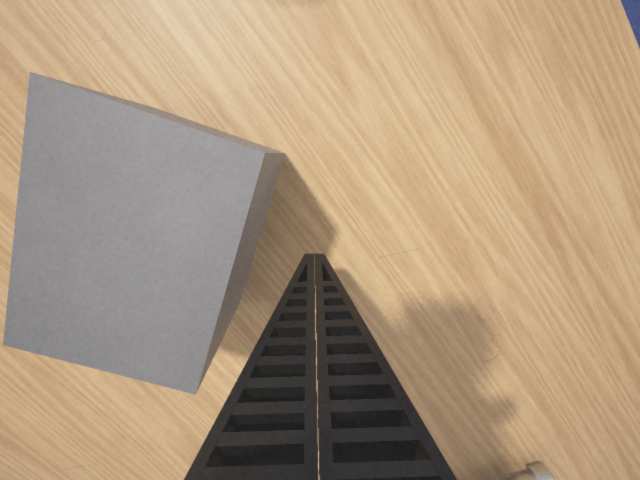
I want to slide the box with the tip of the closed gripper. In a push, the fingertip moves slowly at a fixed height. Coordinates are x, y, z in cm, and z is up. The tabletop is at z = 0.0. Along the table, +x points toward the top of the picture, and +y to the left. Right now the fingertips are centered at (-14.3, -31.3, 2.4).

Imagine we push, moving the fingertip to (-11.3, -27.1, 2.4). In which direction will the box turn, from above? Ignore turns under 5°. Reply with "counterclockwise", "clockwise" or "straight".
counterclockwise

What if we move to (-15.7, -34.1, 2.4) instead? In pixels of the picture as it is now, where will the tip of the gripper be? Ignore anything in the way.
(389, 306)

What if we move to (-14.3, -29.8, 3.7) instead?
(265, 286)

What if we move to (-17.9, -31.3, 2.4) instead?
(314, 357)
